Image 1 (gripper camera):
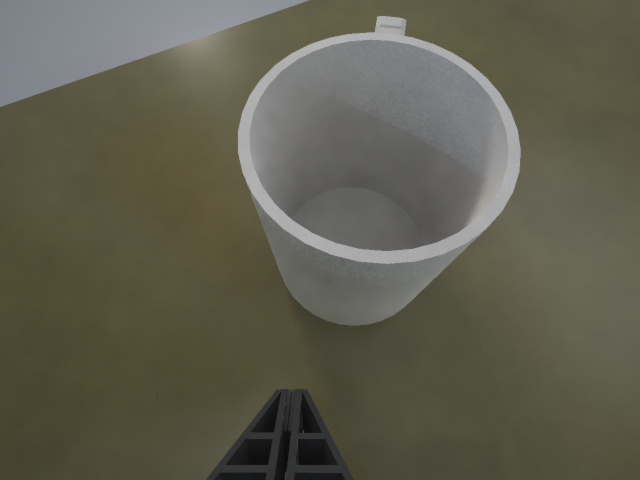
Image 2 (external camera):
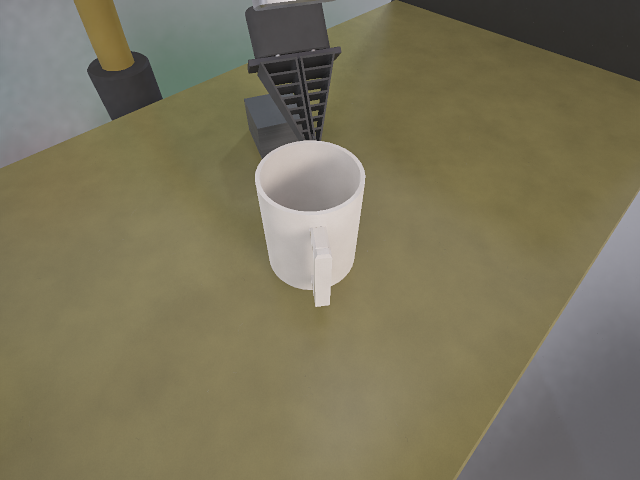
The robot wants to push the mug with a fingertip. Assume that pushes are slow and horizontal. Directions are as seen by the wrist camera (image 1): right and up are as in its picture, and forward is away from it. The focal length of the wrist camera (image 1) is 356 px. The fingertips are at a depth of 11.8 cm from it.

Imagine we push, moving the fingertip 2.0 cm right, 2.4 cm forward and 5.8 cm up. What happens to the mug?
It slides along with almost no turn.

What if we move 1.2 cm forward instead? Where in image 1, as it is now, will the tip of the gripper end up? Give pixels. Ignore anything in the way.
(295, 392)

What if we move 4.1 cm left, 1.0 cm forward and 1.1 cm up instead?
(182, 365)

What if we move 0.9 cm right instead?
(318, 408)

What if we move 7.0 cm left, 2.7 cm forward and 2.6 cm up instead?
(125, 313)

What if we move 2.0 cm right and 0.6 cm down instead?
(354, 428)

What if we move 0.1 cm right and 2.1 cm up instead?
(294, 344)
